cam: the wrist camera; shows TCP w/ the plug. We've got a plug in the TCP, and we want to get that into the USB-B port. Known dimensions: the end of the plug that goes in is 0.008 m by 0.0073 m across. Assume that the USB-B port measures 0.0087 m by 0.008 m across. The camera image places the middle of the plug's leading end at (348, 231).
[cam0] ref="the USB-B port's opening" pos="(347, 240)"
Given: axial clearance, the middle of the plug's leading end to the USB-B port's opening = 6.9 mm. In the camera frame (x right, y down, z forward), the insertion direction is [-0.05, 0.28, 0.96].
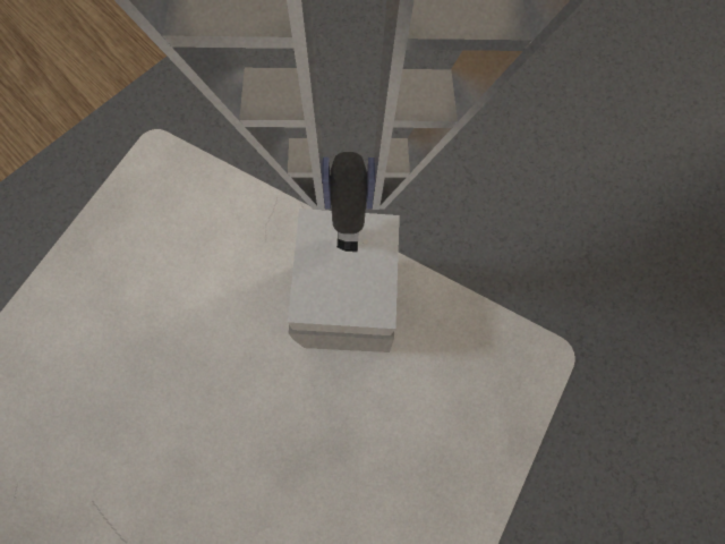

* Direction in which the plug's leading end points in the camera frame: [-0.03, 0.36, 0.93]
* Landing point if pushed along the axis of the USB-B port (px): (347, 238)
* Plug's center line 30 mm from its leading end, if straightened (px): (350, 195)
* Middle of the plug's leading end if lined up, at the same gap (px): (348, 234)
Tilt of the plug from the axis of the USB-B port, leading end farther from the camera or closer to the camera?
Closer
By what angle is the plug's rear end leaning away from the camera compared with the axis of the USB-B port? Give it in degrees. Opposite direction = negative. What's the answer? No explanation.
5
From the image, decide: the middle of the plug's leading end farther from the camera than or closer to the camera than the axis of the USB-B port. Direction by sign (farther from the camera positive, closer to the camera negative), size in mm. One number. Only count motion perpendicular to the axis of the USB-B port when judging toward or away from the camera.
0.9
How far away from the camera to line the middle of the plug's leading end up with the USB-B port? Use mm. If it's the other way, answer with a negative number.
-0.9
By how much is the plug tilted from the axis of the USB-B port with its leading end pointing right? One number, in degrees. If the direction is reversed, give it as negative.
1
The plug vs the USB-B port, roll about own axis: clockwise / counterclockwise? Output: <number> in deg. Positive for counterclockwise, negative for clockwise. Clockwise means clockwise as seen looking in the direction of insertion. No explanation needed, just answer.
4
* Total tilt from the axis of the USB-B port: 5 degrees
